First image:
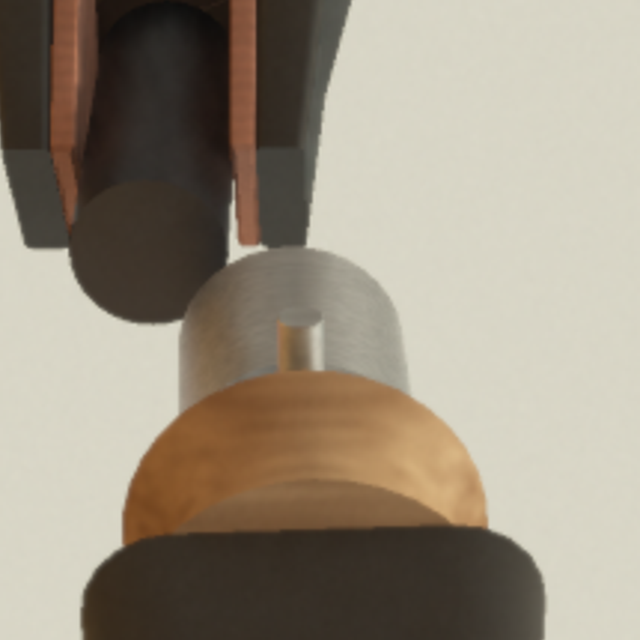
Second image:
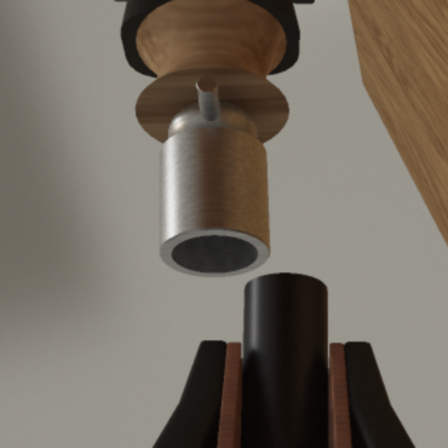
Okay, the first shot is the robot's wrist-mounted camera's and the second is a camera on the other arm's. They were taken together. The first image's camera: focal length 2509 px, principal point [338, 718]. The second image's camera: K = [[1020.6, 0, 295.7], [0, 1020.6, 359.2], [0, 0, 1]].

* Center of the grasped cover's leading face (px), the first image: [290, 347]
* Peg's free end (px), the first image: [148, 254]
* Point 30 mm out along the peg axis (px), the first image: [129, 428]
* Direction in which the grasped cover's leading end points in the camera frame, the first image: [-0.05, -0.61, 0.79]
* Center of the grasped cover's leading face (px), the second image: [214, 254]
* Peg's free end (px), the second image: [286, 290]
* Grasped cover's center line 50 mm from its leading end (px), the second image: [211, 23]
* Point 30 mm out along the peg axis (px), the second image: [287, 138]
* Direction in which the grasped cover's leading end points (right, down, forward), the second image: [0.04, 0.94, -0.34]
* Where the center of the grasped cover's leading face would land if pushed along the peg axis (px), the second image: [213, 300]
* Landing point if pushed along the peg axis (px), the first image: [291, 299]

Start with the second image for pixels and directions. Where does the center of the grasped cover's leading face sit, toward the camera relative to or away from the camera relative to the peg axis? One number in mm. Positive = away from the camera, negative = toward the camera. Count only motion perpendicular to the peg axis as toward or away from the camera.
5.1

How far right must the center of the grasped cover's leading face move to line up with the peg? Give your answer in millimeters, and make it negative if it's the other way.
12.5

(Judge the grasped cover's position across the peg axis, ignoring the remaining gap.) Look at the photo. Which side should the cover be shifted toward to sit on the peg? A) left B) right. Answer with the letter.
B

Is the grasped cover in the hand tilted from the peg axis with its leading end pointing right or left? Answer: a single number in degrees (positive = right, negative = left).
3
